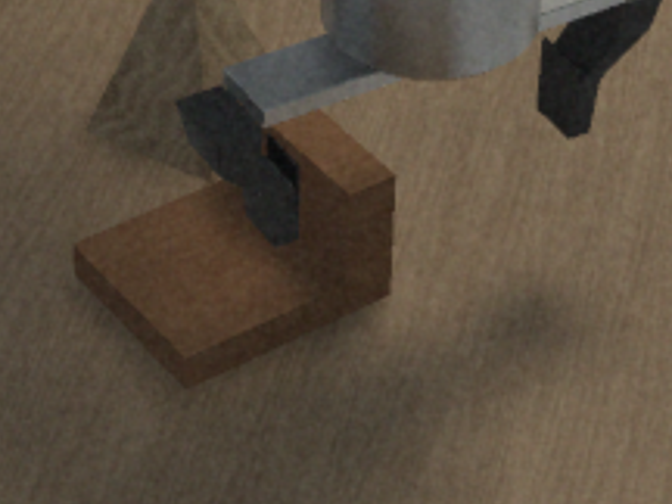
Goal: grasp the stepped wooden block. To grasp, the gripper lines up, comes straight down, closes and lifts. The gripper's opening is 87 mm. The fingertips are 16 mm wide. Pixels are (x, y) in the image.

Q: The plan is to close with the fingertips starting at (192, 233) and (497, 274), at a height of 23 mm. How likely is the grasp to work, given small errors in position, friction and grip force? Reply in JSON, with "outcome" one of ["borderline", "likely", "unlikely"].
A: {"outcome": "unlikely"}
